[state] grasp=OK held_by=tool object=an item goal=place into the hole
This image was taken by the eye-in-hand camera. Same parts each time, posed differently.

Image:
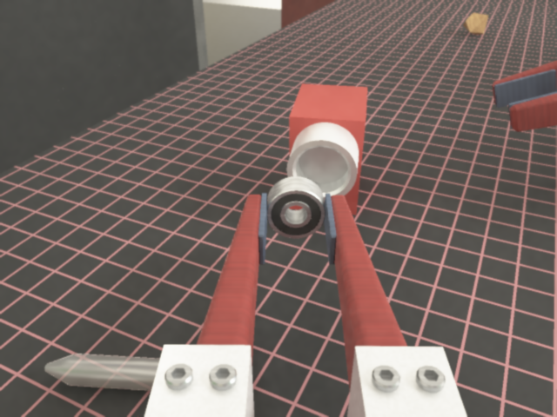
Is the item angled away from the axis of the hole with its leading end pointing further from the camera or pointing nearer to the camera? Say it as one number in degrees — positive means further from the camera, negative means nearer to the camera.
2
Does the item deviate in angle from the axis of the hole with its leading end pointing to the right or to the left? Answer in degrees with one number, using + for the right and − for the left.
-9
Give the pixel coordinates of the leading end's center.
[295, 201]
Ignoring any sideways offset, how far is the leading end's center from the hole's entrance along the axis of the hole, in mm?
23.5 mm

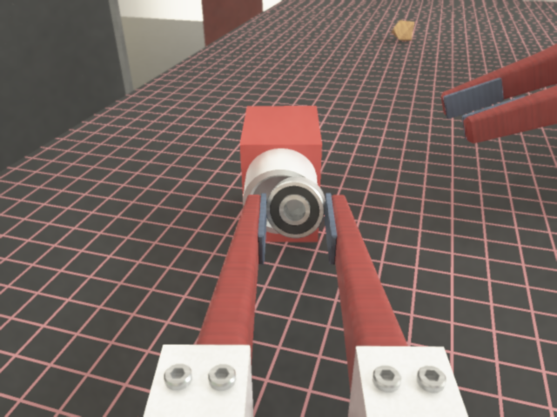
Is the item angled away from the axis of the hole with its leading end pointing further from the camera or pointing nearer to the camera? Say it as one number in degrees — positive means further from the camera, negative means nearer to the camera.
19
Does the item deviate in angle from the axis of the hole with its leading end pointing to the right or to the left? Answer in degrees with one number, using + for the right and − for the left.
8
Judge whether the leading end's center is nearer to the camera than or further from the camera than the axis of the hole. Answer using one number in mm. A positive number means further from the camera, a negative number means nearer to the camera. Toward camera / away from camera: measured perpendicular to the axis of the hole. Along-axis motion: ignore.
-1.5
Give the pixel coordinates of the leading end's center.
[297, 204]
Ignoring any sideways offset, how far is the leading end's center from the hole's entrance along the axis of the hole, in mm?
3.5 mm

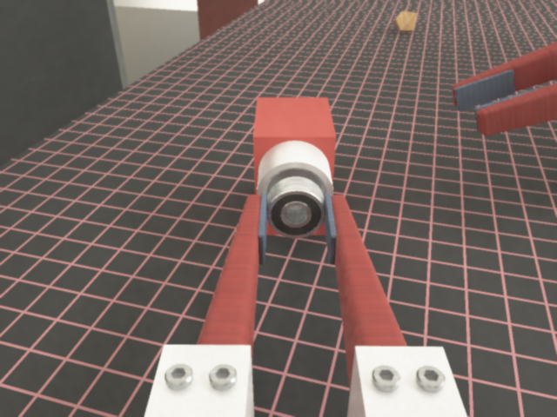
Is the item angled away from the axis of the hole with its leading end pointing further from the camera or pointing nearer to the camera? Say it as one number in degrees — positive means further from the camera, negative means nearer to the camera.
0
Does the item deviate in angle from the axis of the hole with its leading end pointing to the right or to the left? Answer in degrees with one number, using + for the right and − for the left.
0
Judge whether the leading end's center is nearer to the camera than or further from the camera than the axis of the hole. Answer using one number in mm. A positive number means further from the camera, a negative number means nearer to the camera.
0.0
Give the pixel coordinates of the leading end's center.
[295, 201]
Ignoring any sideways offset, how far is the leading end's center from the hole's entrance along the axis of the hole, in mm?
3.7 mm

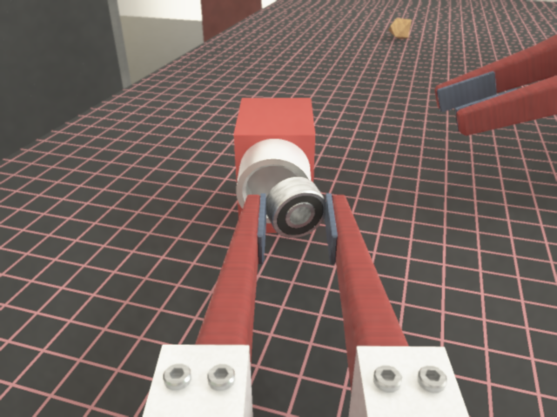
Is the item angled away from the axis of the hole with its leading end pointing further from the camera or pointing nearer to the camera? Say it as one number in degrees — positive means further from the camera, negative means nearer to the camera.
-6
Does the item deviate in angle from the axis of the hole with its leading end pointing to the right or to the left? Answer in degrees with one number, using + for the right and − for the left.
-20
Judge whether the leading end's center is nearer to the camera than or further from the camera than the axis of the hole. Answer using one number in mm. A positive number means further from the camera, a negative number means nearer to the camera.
-0.5
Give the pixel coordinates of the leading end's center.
[291, 200]
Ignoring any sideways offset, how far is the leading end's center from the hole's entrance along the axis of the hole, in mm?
6.4 mm

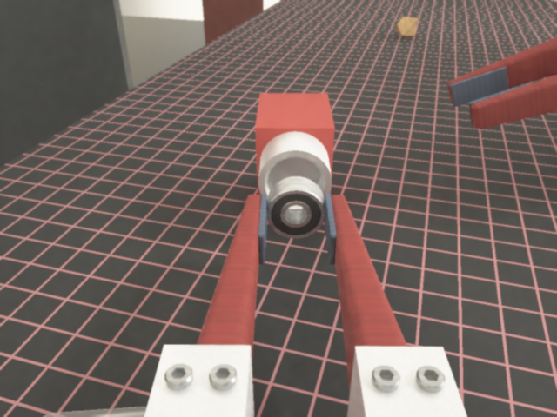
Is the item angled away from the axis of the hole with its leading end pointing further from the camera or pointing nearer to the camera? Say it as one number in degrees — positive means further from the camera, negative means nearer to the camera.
0
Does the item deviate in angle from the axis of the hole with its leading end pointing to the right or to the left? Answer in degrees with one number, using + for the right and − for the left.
0
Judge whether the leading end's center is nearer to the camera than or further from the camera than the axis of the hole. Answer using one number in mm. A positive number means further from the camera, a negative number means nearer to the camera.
0.0
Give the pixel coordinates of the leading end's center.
[295, 201]
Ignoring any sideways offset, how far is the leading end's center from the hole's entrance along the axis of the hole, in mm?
12.7 mm

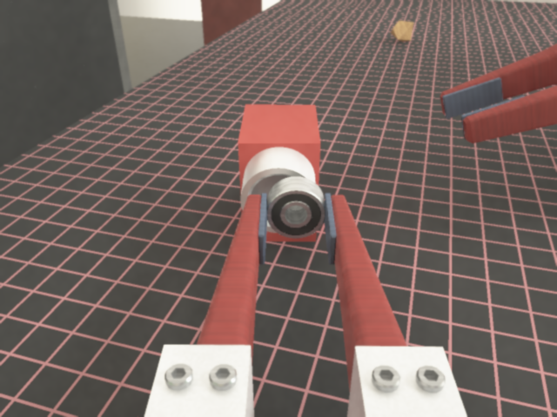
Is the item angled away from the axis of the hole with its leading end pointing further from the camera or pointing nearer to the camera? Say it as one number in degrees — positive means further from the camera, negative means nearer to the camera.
0
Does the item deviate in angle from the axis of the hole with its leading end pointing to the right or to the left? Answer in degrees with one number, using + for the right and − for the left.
0
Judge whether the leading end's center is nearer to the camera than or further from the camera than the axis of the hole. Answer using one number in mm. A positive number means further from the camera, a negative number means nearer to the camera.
-1.7
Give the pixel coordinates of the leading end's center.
[295, 201]
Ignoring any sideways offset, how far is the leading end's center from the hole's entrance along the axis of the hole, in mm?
2.6 mm

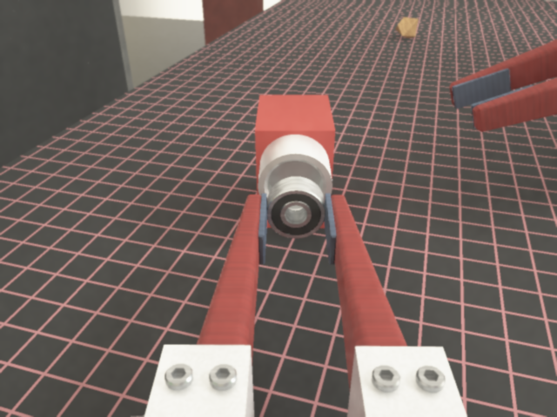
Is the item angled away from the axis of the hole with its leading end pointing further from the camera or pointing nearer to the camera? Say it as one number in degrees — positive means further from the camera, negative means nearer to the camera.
0
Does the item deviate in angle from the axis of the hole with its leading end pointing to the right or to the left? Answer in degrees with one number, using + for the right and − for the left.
0
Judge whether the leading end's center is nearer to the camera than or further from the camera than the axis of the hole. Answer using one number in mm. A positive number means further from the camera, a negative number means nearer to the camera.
0.0
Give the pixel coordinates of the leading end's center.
[295, 201]
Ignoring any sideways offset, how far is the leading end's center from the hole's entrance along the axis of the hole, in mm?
10.0 mm

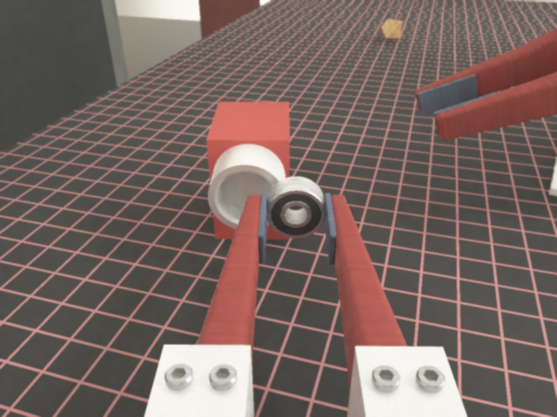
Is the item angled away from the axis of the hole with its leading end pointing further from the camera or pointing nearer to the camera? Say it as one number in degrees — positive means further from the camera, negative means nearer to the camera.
0
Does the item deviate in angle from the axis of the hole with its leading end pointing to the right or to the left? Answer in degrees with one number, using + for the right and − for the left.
0
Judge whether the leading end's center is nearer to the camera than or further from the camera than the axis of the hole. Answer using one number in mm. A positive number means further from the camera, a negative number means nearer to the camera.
-1.2
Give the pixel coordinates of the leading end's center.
[295, 201]
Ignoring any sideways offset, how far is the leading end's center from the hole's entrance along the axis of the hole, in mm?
2.0 mm
